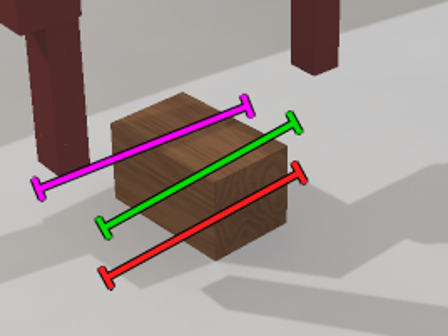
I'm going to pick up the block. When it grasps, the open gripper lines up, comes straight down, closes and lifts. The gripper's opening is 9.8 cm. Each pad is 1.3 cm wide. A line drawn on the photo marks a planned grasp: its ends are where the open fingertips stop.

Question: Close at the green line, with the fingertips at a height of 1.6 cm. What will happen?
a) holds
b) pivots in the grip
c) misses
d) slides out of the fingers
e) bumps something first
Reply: a
